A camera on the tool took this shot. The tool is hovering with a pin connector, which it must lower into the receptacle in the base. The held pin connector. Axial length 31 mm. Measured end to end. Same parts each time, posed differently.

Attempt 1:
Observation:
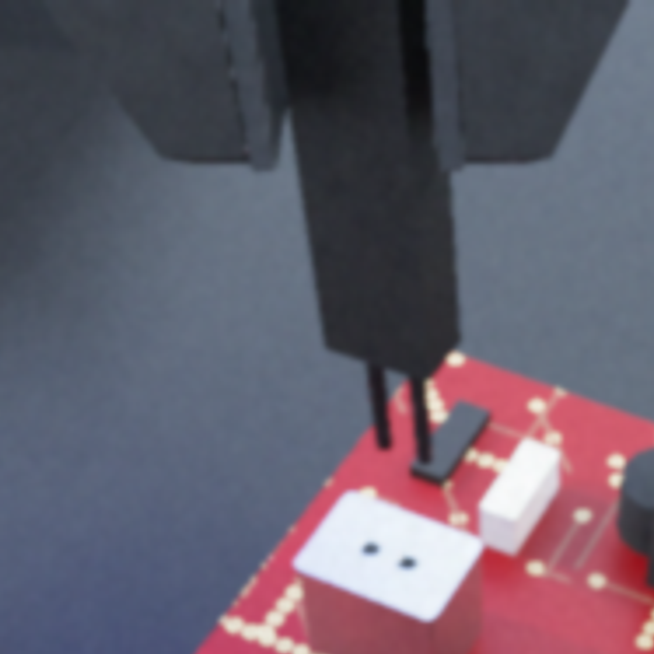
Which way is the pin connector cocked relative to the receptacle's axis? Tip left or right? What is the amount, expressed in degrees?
Right, 2°

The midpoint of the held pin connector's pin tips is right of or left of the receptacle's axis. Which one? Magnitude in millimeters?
Right, 1.4 mm

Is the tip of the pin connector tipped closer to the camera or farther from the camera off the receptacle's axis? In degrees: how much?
Closer, 1°

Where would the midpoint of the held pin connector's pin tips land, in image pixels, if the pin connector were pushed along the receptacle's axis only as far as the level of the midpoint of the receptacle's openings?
[412, 558]

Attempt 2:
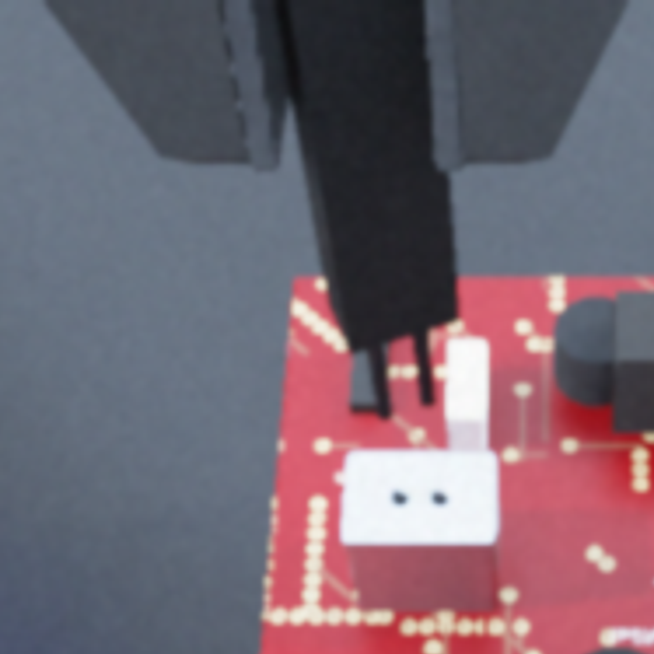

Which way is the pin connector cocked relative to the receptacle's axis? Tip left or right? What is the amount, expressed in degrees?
0°

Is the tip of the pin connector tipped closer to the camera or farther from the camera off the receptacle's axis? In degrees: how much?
0°

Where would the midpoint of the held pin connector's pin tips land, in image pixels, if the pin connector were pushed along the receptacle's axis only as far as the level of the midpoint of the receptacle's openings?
[420, 518]

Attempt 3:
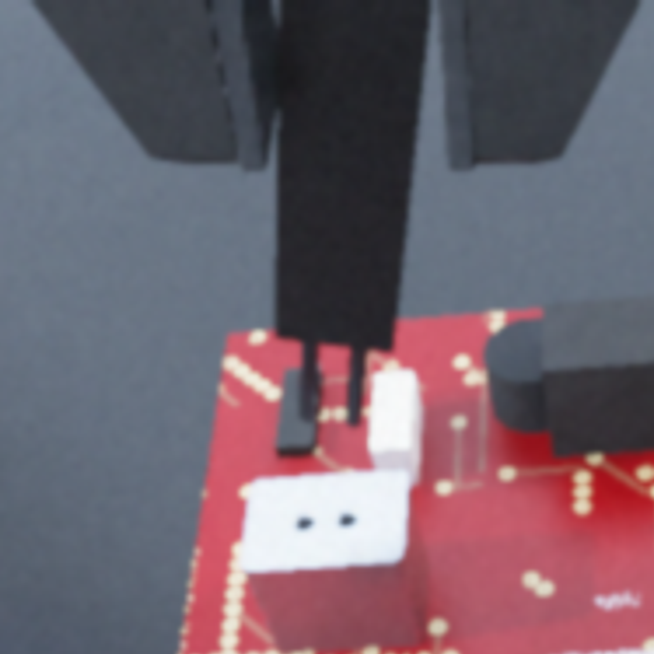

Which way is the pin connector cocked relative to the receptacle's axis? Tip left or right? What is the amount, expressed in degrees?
Left, 14°

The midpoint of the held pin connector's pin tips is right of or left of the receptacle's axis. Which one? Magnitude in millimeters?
Right, 2.0 mm

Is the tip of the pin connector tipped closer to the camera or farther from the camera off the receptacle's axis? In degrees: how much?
Farther, 8°

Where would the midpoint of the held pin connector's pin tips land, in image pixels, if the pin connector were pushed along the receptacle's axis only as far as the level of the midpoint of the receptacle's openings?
[352, 490]

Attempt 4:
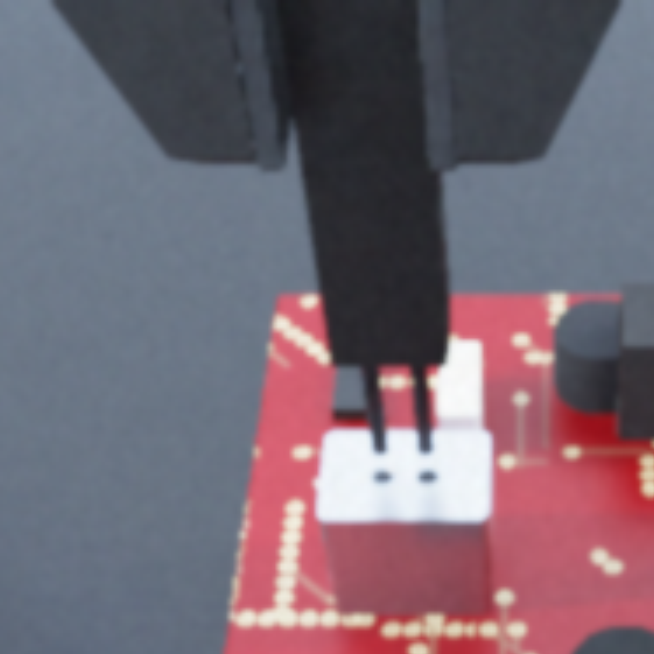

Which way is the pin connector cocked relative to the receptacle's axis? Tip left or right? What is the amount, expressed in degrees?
0°

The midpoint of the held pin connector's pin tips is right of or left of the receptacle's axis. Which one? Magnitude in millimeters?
0.0 mm

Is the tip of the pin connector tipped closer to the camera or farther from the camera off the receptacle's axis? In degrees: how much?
0°

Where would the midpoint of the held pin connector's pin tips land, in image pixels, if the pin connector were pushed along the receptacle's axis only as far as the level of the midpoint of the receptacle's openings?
[405, 474]

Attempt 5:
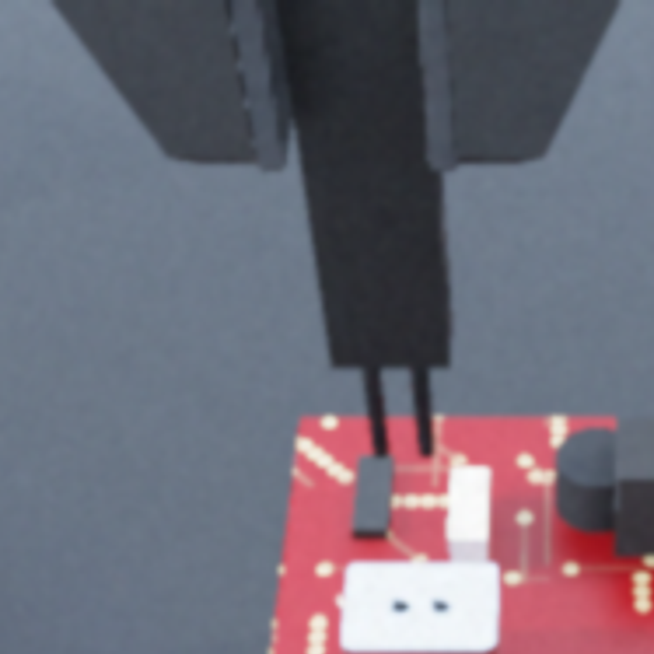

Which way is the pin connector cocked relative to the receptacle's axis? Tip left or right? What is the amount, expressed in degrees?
0°

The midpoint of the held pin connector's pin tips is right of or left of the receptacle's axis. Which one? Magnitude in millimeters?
0.0 mm

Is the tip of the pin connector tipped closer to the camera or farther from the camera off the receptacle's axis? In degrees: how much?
0°

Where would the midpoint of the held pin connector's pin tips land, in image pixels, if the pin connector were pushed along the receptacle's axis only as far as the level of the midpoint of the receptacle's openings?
[420, 605]

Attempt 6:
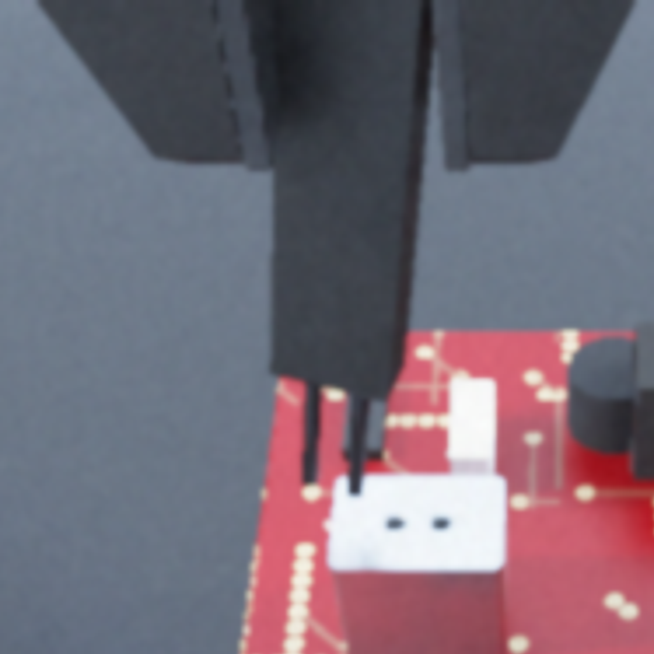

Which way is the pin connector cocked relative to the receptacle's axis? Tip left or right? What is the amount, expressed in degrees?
Left, 10°

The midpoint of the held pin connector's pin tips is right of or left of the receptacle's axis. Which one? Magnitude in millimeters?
Left, 4.4 mm

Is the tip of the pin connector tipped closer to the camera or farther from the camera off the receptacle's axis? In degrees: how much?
Closer, 7°

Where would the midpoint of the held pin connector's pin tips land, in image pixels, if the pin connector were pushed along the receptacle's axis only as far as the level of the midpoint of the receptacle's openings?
[337, 520]

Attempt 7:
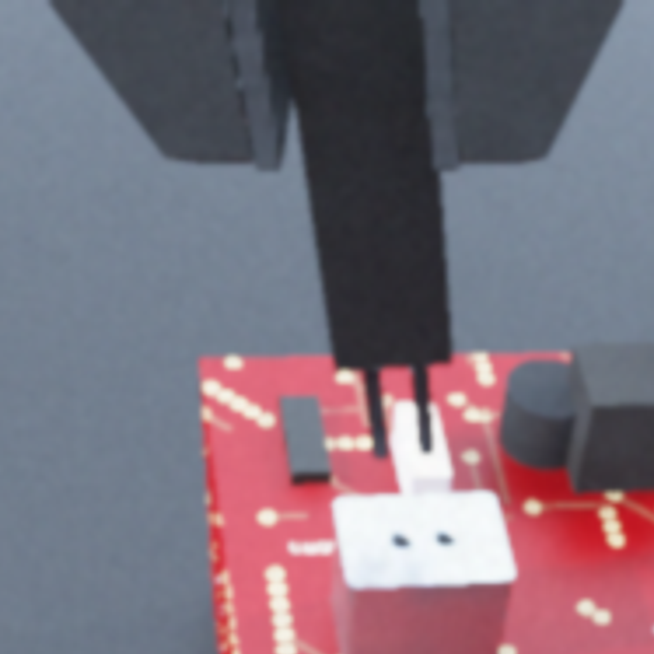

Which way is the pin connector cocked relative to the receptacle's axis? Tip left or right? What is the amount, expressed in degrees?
Right, 8°

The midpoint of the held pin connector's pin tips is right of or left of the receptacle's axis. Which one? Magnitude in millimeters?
Left, 1.5 mm

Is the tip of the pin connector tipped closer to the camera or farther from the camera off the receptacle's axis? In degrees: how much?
Farther, 2°

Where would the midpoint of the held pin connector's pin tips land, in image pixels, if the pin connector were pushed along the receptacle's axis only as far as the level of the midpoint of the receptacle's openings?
[399, 508]

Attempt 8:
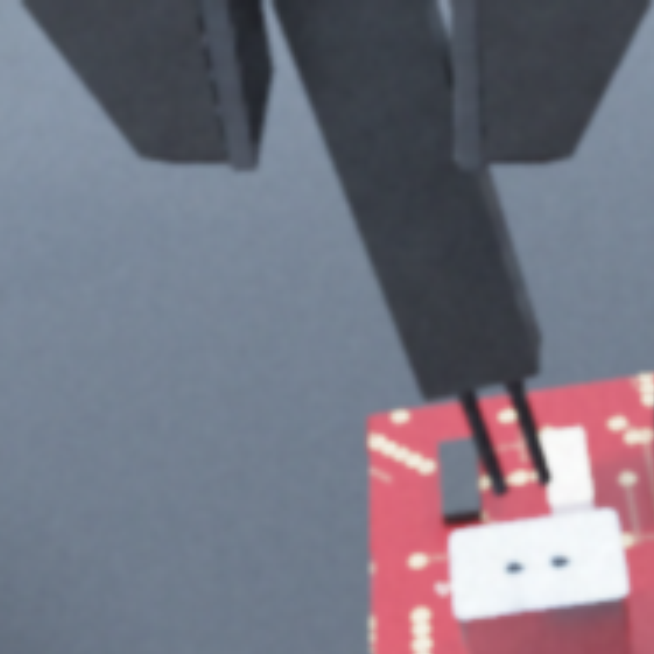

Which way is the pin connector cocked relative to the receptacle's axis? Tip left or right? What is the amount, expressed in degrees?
Right, 9°

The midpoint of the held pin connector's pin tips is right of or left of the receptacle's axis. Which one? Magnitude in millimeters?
Left, 0.1 mm

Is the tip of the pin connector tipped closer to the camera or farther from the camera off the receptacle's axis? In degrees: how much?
Closer, 7°

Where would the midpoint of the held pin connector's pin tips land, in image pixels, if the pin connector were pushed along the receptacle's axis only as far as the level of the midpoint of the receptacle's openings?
[533, 548]
